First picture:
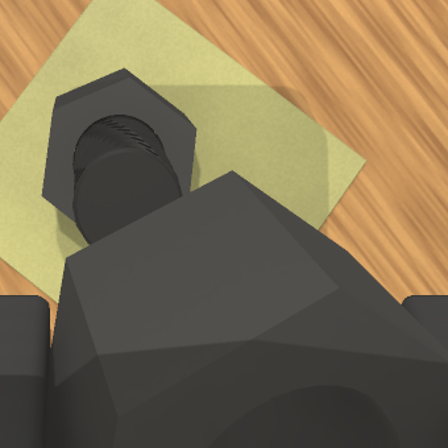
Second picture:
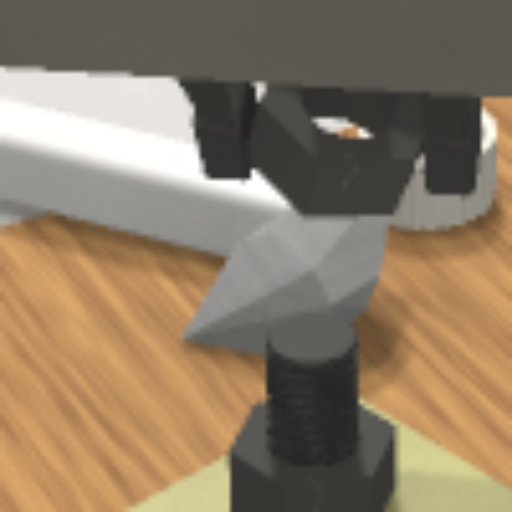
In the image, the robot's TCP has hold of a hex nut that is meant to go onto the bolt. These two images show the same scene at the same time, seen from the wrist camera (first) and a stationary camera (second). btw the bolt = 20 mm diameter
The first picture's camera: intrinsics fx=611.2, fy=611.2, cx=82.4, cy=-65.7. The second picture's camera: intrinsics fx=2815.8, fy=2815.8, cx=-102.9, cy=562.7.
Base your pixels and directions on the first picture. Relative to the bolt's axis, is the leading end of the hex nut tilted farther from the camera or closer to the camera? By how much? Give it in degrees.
closer, 18 degrees

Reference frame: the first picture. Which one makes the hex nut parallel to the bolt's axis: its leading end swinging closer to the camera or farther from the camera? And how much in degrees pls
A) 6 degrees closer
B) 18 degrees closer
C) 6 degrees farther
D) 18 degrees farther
D

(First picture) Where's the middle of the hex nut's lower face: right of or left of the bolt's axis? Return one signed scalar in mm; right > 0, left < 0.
+4.5

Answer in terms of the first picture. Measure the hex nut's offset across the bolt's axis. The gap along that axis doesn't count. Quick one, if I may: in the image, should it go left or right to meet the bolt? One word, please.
left

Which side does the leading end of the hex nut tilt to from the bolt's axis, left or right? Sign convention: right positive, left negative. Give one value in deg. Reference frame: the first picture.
-10

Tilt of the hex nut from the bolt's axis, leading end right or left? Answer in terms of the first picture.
left
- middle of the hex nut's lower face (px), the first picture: x=198, y=332
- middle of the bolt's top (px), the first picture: x=128, y=205
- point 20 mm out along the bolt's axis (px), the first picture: x=139, y=254
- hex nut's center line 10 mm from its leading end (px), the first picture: x=246, y=419
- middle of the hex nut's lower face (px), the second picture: x=333, y=156
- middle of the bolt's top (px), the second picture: x=312, y=336
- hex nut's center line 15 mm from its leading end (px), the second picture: x=348, y=105
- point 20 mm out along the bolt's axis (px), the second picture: x=311, y=256
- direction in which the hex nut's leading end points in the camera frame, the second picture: [-0.08, 0.55, 0.83]
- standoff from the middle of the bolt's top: 43.2 mm
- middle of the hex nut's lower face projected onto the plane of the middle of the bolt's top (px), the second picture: x=333, y=333
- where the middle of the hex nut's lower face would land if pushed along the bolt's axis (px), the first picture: x=152, y=194
